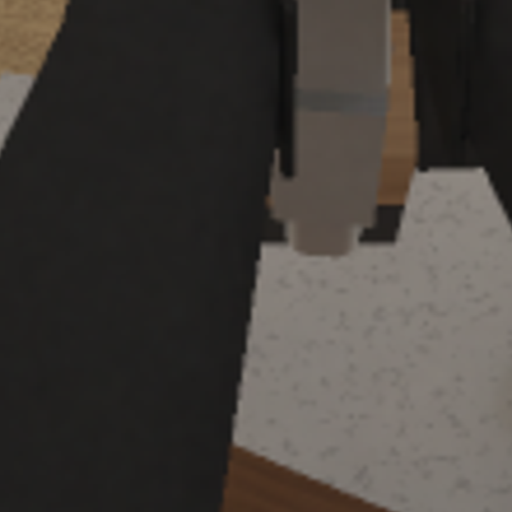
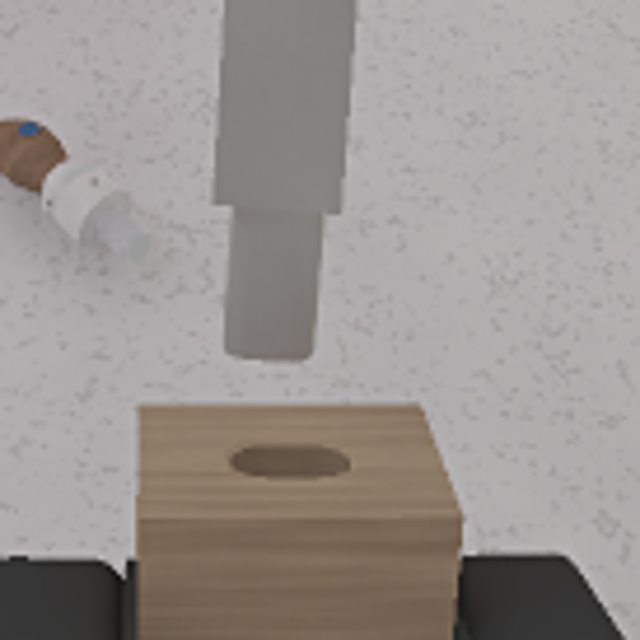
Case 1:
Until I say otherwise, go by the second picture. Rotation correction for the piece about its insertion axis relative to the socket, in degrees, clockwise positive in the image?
-7
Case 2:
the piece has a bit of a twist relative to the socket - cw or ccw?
cw
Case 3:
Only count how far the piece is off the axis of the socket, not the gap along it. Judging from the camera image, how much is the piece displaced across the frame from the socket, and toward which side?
1.8 mm toward the left
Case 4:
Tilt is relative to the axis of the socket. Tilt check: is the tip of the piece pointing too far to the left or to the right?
left
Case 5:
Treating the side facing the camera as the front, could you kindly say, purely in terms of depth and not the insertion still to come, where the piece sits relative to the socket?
Behind it
